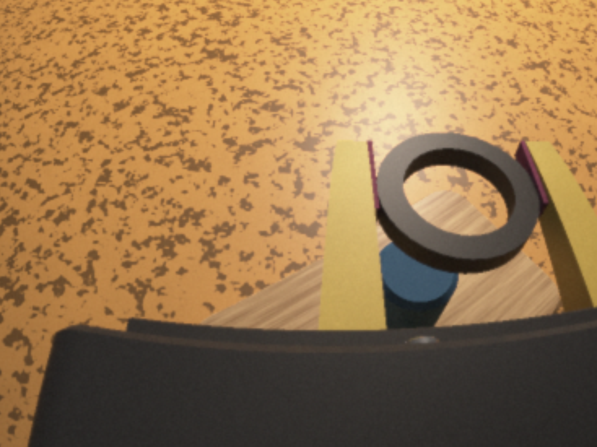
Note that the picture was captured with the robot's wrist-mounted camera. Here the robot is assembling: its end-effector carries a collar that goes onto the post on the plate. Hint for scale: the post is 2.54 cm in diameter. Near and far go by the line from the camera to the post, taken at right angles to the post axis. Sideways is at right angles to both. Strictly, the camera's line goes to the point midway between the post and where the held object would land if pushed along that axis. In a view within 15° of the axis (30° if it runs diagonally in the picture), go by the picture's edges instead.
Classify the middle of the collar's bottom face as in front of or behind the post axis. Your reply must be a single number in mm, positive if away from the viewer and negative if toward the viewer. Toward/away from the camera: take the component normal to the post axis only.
-1

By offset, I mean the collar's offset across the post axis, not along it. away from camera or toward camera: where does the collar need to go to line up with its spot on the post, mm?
away from camera, 1 mm

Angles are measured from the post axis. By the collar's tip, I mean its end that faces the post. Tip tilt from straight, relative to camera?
3° toward the camera.

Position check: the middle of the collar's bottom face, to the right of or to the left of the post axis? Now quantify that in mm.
3 mm right

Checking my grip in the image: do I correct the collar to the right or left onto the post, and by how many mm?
Left, 3 mm
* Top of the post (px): (418, 268)
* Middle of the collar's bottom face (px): (454, 205)
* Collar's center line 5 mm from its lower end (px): (459, 191)
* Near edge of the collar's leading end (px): (430, 268)
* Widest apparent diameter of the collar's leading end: 160 px
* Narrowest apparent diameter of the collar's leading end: 119 px
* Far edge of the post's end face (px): (429, 241)
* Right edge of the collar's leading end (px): (529, 231)
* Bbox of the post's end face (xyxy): [381, 238, 453, 301]
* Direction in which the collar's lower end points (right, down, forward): [-0.04, 0.79, 0.61]
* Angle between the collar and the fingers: 93°
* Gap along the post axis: 34 mm
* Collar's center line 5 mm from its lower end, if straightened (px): (459, 192)
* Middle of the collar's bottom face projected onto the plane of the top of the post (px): (425, 275)
